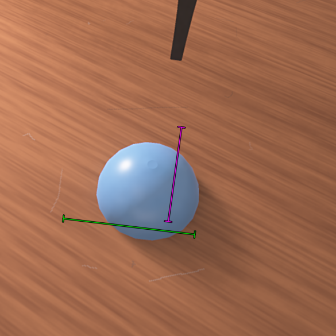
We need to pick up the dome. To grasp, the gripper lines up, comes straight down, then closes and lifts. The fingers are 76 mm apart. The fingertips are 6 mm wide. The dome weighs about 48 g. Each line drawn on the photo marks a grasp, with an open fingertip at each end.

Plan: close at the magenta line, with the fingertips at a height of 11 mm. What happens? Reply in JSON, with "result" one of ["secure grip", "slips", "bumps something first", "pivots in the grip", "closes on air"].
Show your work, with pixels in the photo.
Open fingertips: (168, 221) and (181, 127)
Way in: a finger hits the dome at (165, 215).
Answer: {"result": "bumps something first"}
